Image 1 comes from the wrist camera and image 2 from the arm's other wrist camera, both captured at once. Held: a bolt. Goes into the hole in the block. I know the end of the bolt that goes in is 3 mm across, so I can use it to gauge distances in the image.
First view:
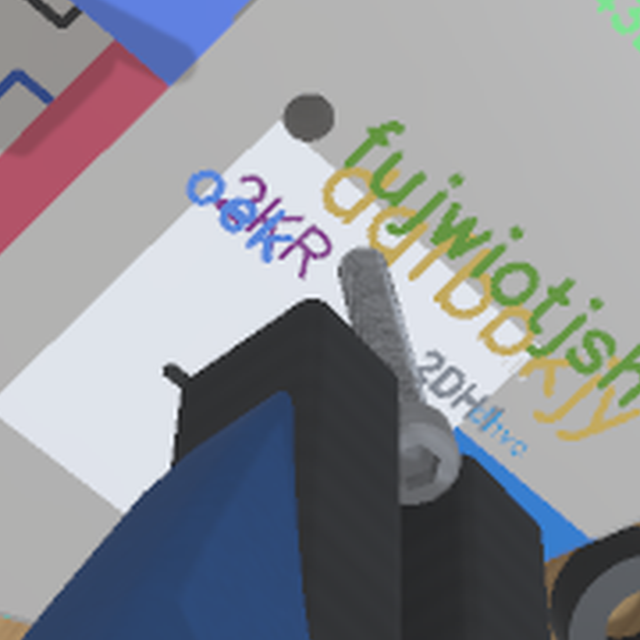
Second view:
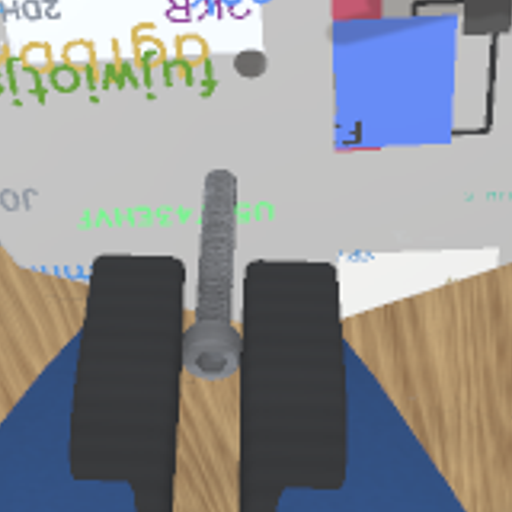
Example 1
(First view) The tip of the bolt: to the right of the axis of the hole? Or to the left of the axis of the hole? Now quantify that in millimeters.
1.0 mm right

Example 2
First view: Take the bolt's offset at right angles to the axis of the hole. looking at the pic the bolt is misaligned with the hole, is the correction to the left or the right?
to the left

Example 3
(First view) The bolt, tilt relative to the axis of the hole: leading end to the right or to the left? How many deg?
0.2° left

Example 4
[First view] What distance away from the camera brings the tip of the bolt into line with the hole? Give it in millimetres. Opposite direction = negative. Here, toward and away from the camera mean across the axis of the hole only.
-2.3

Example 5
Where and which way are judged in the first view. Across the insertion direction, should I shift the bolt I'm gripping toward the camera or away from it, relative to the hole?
I should shift it toward the camera.

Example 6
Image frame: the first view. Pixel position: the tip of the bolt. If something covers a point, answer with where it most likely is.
[362, 268]

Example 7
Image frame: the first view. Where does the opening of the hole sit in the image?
[309, 117]

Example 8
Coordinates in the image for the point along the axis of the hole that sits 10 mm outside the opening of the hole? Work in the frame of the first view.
[323, 180]

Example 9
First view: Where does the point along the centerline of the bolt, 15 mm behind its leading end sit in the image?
[395, 395]

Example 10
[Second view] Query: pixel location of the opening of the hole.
[250, 63]

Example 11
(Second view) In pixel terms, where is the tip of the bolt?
[220, 181]

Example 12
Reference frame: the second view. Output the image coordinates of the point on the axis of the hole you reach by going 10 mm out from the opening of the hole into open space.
[249, 127]

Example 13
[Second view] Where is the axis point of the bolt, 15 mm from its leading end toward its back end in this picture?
[214, 298]

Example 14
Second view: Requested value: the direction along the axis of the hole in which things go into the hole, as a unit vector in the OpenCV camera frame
[0.04, -0.73, 0.68]

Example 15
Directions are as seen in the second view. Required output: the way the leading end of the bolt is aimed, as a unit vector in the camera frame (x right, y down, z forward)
[0.05, -0.73, 0.68]

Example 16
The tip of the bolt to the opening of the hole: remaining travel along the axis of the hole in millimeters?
18.1 mm

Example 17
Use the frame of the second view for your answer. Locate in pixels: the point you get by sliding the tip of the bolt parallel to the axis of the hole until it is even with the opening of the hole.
[225, 61]

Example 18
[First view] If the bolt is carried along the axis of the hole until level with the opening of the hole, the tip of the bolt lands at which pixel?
[332, 145]
